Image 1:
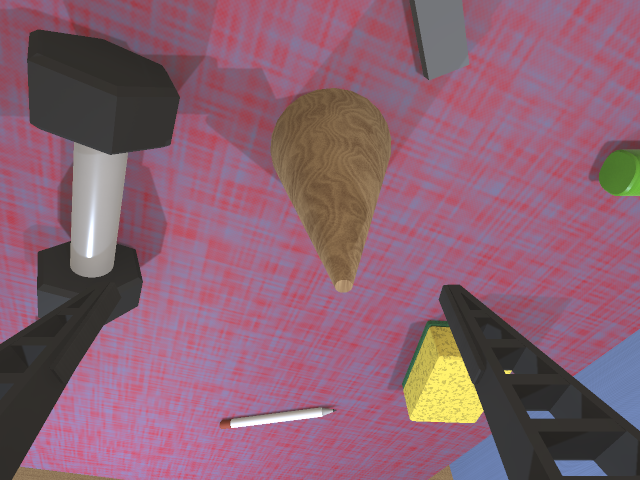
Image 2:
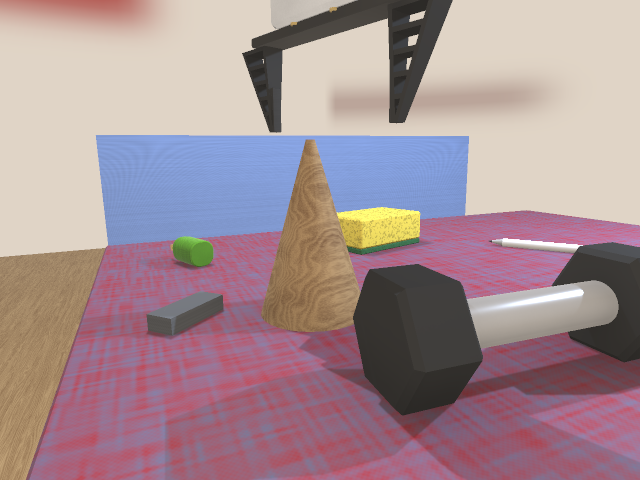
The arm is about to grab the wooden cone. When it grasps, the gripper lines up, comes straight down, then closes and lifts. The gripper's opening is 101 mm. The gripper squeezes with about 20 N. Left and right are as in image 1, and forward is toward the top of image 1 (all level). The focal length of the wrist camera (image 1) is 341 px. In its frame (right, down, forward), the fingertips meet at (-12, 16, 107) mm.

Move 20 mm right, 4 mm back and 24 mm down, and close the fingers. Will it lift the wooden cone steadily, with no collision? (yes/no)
yes

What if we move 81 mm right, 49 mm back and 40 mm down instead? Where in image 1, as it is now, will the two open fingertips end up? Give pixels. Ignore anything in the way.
(355, 304) and (557, 305)
